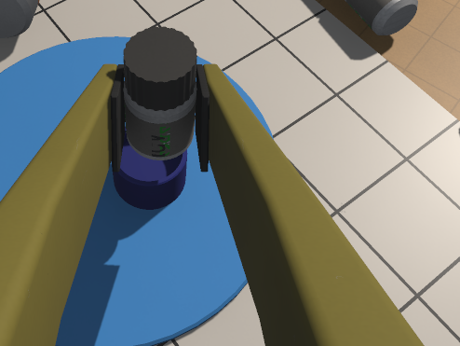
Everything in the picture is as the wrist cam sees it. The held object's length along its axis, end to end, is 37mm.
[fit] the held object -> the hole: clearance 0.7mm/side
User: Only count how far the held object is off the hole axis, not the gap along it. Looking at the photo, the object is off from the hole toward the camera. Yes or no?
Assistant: Yes
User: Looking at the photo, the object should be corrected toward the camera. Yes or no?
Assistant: No
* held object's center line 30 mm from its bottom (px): (160, 71)
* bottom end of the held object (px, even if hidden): (160, 135)
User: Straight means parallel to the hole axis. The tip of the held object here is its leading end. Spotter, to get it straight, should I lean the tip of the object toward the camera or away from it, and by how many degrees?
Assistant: Away from the camera, 1.8°
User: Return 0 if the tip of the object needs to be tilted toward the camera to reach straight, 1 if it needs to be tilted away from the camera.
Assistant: 1
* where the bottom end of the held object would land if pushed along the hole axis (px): (160, 155)
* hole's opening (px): (148, 150)
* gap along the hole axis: 12.0 mm
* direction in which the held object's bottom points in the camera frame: [0.00, 0.65, 0.76]
